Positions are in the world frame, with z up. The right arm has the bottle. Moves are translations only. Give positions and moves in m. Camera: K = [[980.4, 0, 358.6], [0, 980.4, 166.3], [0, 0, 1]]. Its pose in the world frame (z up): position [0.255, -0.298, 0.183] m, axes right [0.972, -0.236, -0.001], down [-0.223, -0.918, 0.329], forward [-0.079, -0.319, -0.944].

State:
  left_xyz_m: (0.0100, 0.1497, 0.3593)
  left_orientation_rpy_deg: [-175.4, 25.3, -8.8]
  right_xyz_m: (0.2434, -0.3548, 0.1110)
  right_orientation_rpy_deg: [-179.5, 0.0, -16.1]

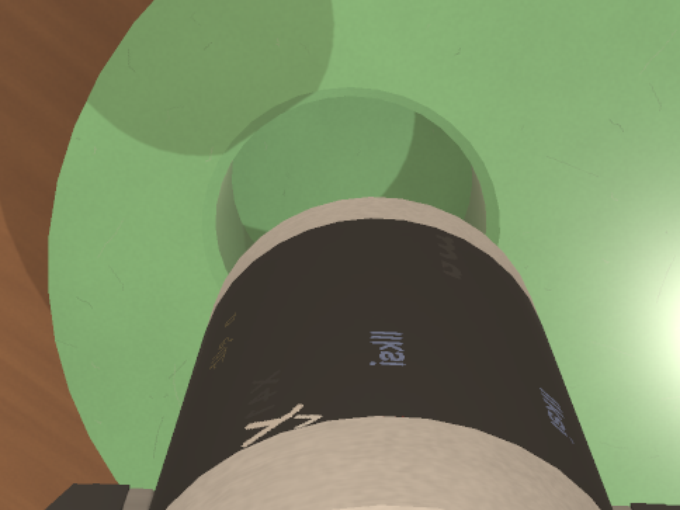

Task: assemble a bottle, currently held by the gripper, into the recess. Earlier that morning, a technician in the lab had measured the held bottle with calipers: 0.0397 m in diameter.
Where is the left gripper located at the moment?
(0.0100, 0.1497, 0.3593)

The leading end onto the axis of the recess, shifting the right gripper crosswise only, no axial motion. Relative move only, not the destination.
(-0.0041, -0.0034, 0.0000)

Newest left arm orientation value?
[-175.4, 25.3, -8.8]

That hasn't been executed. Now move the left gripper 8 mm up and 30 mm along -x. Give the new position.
(-0.0200, 0.1497, 0.3673)
